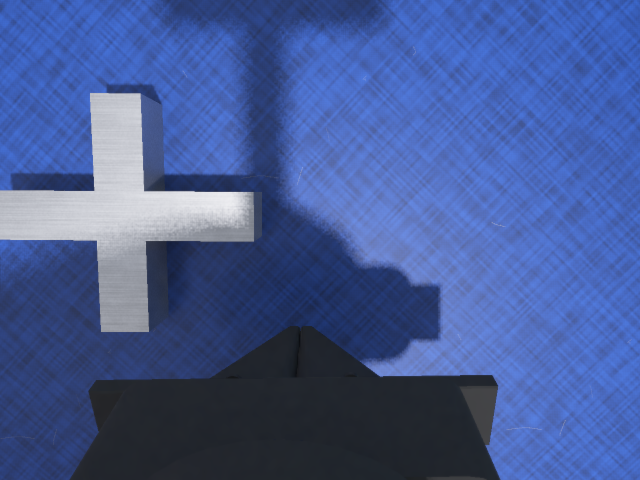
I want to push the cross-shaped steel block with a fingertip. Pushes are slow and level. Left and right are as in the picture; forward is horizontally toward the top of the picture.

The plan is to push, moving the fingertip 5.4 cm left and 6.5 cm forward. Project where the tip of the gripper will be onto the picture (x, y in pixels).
[159, 168]

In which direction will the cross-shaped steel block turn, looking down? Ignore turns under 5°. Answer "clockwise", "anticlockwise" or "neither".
anticlockwise

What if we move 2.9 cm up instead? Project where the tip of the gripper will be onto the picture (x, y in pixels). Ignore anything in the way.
[296, 357]

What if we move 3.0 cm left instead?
[226, 330]
